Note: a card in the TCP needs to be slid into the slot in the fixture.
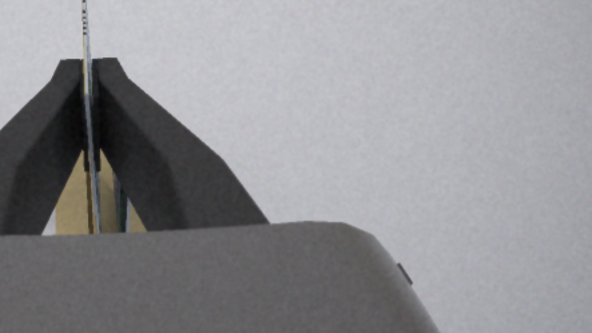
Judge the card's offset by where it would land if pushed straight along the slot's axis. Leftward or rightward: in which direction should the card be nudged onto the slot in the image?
Leftward
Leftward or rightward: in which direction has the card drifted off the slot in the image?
Rightward
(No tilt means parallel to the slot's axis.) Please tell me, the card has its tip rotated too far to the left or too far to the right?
Too far to the right.
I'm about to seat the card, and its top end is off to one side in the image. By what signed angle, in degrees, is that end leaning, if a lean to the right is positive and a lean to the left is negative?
-2°
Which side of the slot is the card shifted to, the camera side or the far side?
The camera side, 3.6 mm.
